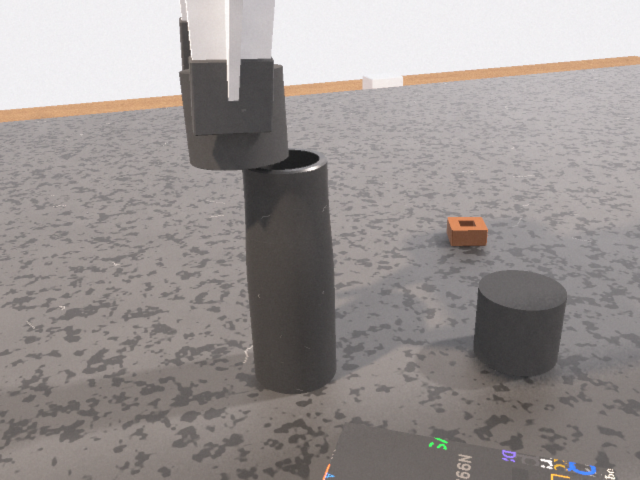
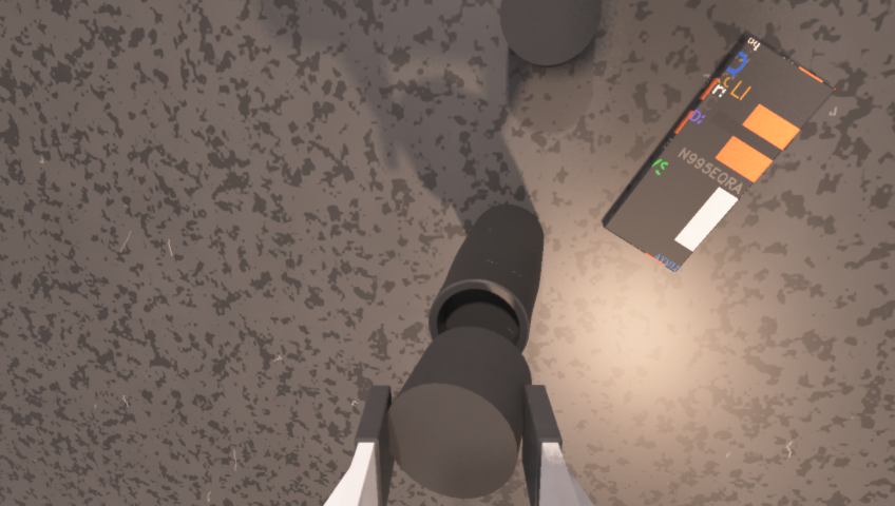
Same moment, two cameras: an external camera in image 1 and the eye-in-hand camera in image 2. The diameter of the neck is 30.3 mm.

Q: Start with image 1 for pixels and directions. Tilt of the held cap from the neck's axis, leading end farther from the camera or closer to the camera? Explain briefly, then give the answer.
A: If it were straight, the held cap would be seen about 74° from end-on
It's seen about 77° from end-on
Its rear end leans 77 - 74 = 3° farther from the camera, so its leading end points closer to the camera
Answer: closer
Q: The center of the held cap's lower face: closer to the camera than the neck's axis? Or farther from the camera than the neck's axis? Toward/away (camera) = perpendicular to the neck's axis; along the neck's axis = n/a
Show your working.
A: Image 1: leading end at (239,158), neck at (284,159)
Image 2: leading end at (475,376), neck at (477,327)
Let g be the gap along the axis, d the offset away from image 1's camera, and s the offset to the right in image 1
s ≈ -15.5 mm
In image 1 it looks 0.9 mm out along the axis: 0.96 g + 0.28 d + 0.01 s = 0.9
In image 2 it looks 4.1 mm across the axis (right is positive): -0.99 d - 0.14 s = 4.1
Solving: g = 1.7 mm, d = -1.9 mm
Answer: closer
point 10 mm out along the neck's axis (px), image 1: (283,131)
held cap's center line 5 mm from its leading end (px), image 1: (238,144)
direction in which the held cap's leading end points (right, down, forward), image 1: [0.05, 0.93, 0.35]
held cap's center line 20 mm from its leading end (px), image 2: (459,417)
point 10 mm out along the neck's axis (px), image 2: (472,344)
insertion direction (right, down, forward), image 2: [0.21, -0.32, 0.92]
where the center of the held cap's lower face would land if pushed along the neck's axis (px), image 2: (476,373)
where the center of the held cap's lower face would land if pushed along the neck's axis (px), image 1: (240,163)
